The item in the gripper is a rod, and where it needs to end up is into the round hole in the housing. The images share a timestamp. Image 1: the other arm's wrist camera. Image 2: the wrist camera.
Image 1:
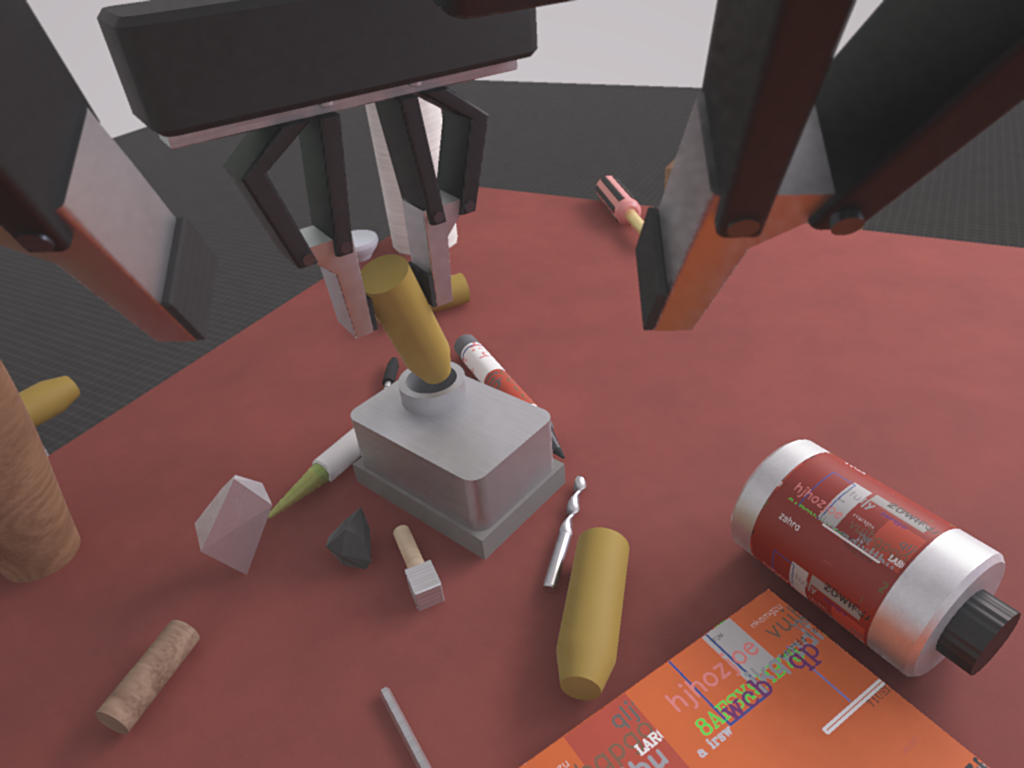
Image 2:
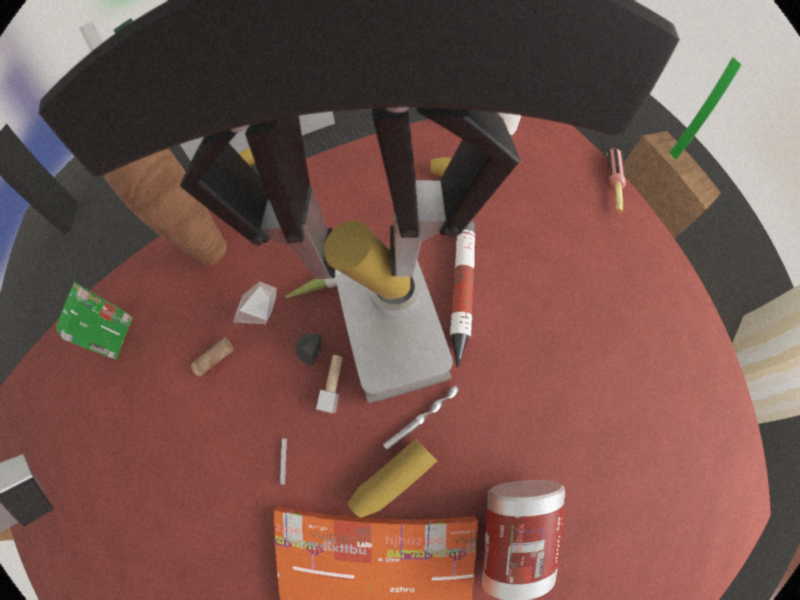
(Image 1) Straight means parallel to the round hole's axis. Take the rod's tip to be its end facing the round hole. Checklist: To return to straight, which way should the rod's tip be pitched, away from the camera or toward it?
The tip should be pitched 16° toward the camera.
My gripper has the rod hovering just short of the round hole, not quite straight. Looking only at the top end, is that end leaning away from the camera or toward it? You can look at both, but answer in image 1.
Toward the camera.
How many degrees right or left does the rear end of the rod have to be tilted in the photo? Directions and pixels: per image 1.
13° right.
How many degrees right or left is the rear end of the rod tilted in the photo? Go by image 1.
13° left.
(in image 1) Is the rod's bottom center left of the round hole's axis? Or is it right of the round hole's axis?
Right
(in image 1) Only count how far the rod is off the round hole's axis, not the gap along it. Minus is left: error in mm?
3.0 mm
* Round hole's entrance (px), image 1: (431, 378)
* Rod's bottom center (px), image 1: (436, 371)
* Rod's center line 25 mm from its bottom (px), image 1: (418, 339)
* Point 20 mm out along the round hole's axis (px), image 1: (425, 344)
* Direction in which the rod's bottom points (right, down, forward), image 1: [0.24, 0.58, 0.78]
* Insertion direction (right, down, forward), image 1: [0.08, 0.81, 0.58]
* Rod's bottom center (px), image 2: (398, 286)
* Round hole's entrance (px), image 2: (394, 285)
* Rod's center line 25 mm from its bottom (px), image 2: (384, 274)
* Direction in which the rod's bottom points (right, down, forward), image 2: [0.31, 0.21, 0.93]
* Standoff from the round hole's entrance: 3.9 mm
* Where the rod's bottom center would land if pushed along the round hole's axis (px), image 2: (398, 288)
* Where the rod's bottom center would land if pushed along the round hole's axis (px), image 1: (437, 378)
